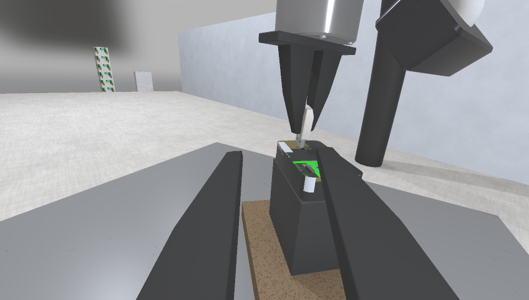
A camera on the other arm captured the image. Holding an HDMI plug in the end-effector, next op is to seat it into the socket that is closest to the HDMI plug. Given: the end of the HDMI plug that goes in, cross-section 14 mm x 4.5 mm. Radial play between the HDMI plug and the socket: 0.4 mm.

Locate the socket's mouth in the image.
x=302, y=147

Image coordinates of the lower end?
x=299, y=143

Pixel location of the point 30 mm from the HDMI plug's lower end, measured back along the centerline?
x=306, y=114

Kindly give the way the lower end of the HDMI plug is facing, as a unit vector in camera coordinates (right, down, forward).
[-0.09, 0.84, 0.53]

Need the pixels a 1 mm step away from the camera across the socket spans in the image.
0.3

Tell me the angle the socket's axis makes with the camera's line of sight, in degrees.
71 degrees

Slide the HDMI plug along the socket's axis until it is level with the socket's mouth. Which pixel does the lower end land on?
x=299, y=145

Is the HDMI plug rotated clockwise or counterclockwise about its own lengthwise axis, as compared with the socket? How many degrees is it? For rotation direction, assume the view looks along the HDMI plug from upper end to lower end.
Hard to tell from this view: somewhere between 21 degrees clockwise and 10 degrees counterclockwise. A closer look or another angle would help.

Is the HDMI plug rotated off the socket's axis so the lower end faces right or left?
left

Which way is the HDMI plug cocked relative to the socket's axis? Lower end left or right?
left

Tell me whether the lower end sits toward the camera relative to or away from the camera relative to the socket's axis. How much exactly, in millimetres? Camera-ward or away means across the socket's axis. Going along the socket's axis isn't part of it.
Unclear from this view: probably between 3.0 mm toward and 9.0 mm away. A closer look or another angle would help.

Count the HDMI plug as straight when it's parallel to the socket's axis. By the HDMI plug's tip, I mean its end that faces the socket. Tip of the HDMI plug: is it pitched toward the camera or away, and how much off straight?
Away, 11°

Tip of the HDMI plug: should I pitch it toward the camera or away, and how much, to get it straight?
Toward, 11°
